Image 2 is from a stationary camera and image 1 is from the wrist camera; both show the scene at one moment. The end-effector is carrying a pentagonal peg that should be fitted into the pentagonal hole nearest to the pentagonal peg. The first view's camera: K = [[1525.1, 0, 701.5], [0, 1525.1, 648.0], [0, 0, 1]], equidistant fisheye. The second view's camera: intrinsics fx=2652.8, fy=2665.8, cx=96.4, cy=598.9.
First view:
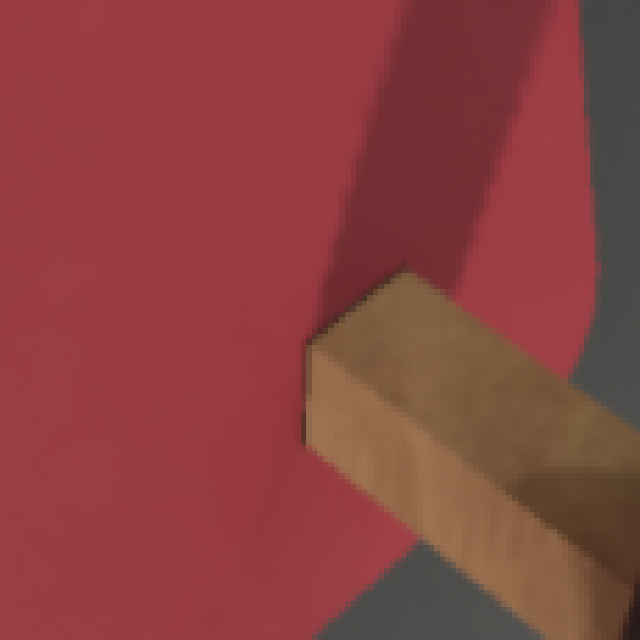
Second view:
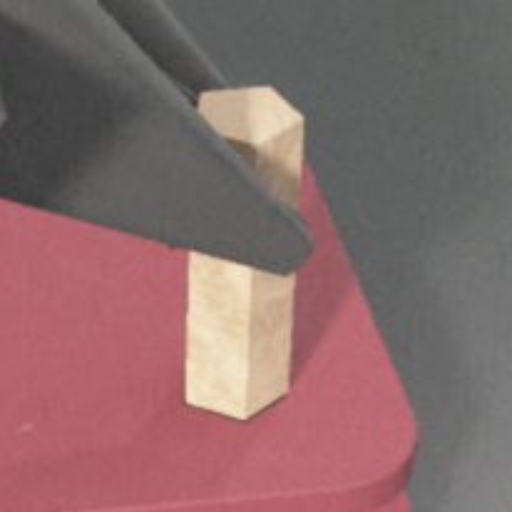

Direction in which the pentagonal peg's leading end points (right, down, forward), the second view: [0.00, 0.75, 0.66]
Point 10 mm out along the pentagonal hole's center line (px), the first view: (470,434)
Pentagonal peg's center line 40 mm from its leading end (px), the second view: (244,126)
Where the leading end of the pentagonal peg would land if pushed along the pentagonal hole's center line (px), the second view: (233,388)
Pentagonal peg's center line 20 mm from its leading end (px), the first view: (580,517)
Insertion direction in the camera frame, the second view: [-0.01, 0.76, 0.66]
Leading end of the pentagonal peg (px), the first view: (373,362)
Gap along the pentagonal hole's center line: 0.2 mm
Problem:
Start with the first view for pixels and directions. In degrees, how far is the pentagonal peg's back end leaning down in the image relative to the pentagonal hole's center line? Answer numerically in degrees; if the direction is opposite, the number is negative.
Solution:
1
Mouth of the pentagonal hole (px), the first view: (371,361)
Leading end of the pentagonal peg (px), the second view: (233,387)
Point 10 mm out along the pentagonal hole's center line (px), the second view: (236,327)
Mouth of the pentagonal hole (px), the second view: (233,388)
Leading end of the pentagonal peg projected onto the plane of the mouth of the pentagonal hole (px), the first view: (371,360)
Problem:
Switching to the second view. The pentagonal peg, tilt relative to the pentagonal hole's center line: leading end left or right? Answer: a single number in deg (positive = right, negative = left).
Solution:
1
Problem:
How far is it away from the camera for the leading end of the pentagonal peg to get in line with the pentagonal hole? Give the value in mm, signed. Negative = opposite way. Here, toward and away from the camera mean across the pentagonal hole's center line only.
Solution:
-0.1
